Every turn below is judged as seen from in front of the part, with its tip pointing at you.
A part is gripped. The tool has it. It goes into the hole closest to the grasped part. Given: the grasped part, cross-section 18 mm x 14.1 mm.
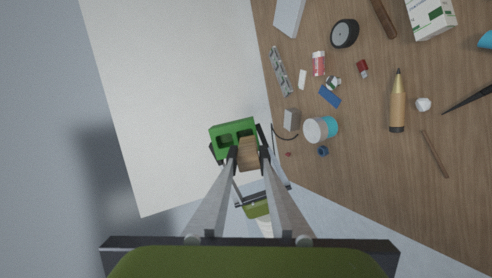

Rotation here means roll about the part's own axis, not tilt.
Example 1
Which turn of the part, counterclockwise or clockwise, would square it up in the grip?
Counterclockwise
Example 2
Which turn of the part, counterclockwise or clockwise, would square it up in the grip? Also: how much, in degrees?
12° counterclockwise
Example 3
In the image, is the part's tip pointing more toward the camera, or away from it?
Away
